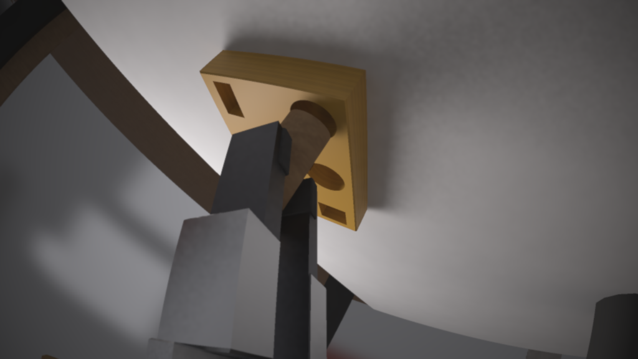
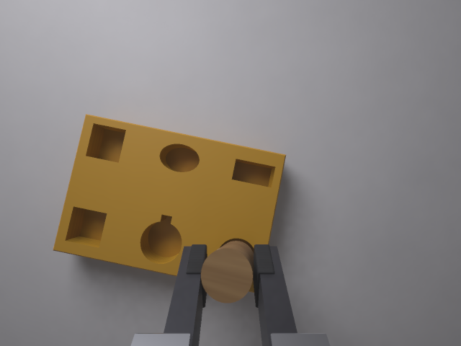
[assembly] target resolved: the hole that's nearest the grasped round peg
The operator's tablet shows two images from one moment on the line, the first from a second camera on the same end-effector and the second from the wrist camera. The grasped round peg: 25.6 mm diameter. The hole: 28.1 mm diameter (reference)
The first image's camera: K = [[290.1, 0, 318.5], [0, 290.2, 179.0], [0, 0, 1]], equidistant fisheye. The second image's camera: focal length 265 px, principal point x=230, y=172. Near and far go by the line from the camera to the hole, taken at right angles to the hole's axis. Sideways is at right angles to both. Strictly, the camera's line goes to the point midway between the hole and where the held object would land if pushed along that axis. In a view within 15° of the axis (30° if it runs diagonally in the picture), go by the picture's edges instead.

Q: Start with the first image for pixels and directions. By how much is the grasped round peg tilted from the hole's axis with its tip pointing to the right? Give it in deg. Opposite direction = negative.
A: +1
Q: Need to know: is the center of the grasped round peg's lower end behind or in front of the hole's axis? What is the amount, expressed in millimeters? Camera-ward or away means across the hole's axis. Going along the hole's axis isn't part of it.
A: 0.3 mm behind
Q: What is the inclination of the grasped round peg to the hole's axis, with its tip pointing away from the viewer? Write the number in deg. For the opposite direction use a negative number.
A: -9
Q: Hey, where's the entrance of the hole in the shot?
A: x=312, y=120
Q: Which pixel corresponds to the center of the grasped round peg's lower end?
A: x=309, y=126
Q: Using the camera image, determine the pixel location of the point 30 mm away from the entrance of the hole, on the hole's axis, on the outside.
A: x=283, y=162
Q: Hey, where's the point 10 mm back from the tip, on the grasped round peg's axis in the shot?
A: x=298, y=140
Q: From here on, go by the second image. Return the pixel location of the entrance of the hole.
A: x=236, y=258
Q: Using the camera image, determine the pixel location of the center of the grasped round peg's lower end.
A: x=236, y=260
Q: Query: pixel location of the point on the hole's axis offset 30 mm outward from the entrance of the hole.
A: x=237, y=271
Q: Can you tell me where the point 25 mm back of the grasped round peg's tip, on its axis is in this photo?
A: x=232, y=265
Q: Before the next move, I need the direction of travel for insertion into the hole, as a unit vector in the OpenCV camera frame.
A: [0.00, 0.06, 1.00]
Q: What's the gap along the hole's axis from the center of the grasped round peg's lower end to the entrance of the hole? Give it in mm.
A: 4.3 mm
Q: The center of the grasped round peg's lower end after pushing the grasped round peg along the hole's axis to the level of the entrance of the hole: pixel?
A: x=236, y=258
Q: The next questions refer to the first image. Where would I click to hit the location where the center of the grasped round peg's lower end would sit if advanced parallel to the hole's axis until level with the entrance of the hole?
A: x=313, y=120
